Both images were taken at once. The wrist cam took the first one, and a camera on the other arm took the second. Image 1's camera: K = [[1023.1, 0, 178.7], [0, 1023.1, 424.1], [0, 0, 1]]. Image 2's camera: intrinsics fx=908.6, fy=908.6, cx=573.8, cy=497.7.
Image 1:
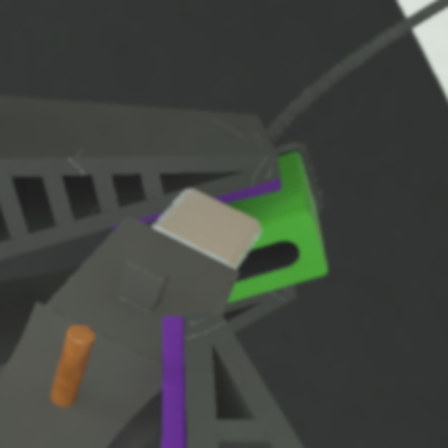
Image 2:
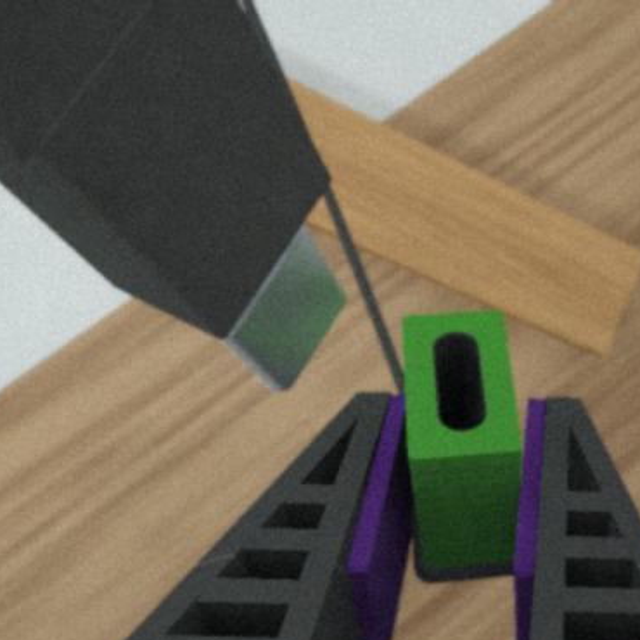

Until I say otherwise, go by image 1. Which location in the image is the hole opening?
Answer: (253, 263)

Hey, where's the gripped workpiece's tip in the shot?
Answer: (222, 212)

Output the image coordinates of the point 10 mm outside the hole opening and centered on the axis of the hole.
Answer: (256, 296)

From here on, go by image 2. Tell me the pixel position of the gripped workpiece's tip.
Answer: (308, 339)

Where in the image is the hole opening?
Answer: (458, 379)

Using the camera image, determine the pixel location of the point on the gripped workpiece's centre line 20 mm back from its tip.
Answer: (227, 236)

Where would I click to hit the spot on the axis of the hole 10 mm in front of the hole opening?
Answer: (453, 314)

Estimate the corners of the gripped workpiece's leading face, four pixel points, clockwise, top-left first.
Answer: (328, 285), (350, 295), (287, 395), (264, 383)

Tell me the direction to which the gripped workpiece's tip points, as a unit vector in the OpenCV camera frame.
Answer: [0.07, 0.28, 0.96]

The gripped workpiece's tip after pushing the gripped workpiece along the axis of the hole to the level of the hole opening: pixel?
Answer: (321, 392)

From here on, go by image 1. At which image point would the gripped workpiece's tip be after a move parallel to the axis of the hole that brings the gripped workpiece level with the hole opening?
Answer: (220, 186)

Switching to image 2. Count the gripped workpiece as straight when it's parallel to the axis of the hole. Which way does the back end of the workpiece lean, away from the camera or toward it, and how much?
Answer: Toward the camera, 19 degrees.

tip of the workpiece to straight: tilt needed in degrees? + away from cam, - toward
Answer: -19°

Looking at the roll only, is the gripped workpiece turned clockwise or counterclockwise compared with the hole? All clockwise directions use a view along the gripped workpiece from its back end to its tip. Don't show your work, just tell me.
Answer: clockwise

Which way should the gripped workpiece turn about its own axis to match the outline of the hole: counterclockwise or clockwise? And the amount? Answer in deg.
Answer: 36° counterclockwise

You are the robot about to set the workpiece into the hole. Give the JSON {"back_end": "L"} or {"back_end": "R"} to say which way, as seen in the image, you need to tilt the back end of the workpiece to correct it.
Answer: {"back_end": "R"}

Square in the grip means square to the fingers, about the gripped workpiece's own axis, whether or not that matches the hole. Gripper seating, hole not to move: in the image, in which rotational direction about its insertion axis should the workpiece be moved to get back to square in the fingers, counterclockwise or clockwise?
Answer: Counterclockwise
